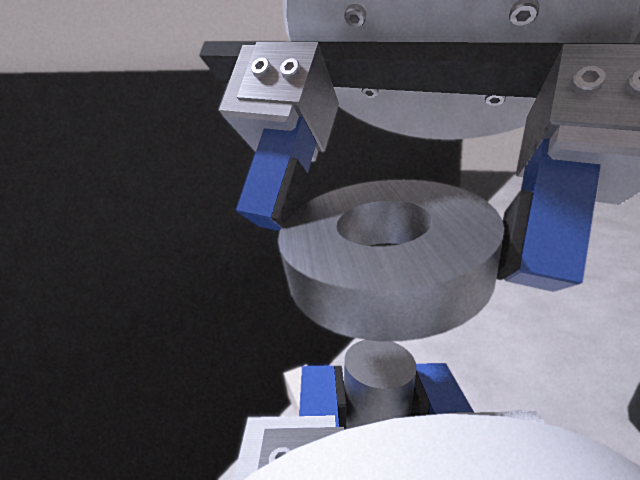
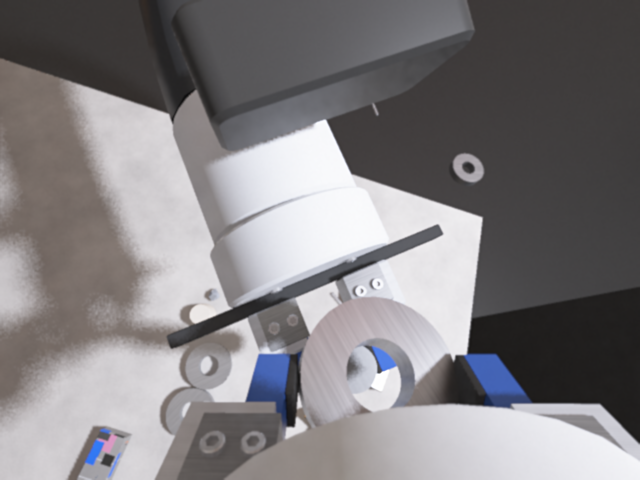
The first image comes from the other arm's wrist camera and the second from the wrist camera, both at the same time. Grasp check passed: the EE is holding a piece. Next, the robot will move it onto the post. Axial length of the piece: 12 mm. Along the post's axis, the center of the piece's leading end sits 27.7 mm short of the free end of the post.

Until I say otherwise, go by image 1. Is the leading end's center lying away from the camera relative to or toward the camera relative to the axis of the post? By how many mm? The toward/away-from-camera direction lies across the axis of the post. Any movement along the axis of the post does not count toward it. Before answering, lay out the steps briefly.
Leading end at [385, 266], post at [379, 361]
Gap along the axis ≈ 27.7 mm
Pushed straight on, it lands at [379, 359]
Its miss has a component of 1.8 px away from the camera
Scale that way ≈ 2.6 px/mm
Offset = 1.8 / 2.6 = 0.7 mm
=> Away, 0.7 mm

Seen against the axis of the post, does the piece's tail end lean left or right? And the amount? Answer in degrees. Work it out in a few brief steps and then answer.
Leading end at [385, 266]
10 mm back along its center line: [383, 229]
If it were straight, that would be at [388, 226]
The difference has a component of 4.5 px left
At about 4.6 px/mm, that's 4.5 / 4.6 = 1.0 mm
Its tail end leans asin(1.0 / 10) = 6° that way, so its leading end points right
=> Left, 6 degrees

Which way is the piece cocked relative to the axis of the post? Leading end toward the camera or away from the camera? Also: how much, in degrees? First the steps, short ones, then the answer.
If it were straight, the piece would be seen about 64° from end-on
It's seen about 54° from end-on
Its tail end leans 64 - 54 = 10° toward the camera, so its leading end points away from the camera
=> Away, 10 degrees
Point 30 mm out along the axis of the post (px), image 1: [386, 258]
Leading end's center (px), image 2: [369, 378]
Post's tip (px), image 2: [353, 368]
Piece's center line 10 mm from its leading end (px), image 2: [378, 374]
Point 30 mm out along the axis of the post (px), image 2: [370, 376]
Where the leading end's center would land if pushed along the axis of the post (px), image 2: [354, 370]

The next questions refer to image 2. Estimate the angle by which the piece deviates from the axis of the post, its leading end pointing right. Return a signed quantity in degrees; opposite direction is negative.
-4
